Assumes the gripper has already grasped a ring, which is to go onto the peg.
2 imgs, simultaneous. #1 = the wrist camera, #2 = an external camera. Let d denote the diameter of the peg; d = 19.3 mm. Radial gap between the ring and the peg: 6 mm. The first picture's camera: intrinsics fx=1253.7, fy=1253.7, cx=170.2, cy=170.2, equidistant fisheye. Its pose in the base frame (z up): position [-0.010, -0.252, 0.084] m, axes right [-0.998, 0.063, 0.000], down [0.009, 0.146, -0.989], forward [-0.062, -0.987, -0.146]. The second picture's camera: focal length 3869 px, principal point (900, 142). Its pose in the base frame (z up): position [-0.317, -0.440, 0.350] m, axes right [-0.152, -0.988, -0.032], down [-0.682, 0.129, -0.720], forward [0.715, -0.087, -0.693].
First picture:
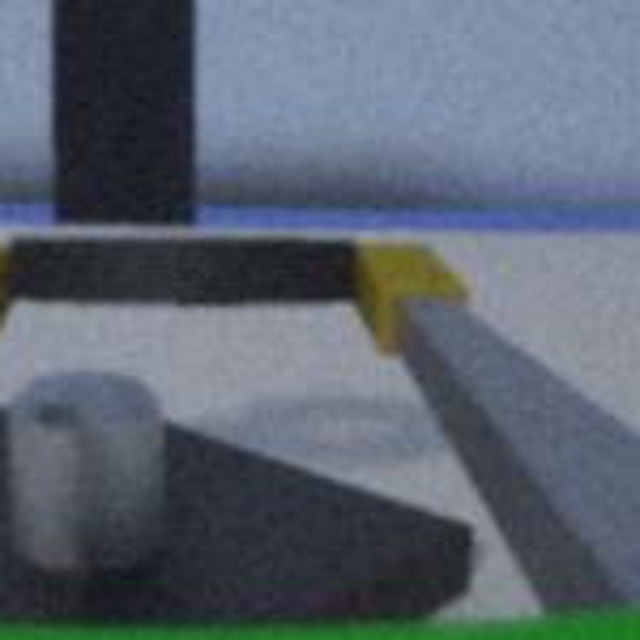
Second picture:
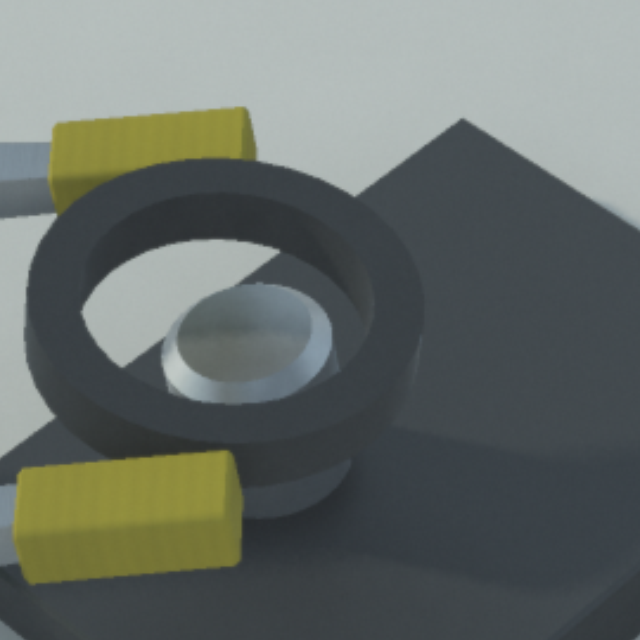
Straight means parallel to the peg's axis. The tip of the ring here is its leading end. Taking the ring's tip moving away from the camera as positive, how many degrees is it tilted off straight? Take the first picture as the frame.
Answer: -13°
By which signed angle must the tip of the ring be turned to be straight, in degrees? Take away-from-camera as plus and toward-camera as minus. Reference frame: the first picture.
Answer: +13°
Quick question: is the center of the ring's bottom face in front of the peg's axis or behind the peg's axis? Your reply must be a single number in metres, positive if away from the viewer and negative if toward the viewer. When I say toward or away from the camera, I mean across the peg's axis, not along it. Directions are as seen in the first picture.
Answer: -0.001
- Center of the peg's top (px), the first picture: (84, 388)
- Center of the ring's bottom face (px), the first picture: (182, 300)
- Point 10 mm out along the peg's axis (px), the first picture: (83, 311)
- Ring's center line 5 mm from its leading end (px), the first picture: (183, 259)
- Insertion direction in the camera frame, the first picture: [0.00, 0.99, 0.15]
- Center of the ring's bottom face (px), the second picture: (223, 342)
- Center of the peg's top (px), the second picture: (244, 332)
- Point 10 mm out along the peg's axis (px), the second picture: (230, 271)
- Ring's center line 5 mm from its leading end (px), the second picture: (226, 310)
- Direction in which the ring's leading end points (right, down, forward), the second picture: [-0.19, 0.72, 0.67]
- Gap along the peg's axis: 0.011 m
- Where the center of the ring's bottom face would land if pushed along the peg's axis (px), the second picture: (239, 413)
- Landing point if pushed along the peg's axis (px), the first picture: (182, 389)
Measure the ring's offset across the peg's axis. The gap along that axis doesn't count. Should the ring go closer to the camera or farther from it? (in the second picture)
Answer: Farther
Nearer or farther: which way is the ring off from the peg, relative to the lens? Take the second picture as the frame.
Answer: Nearer
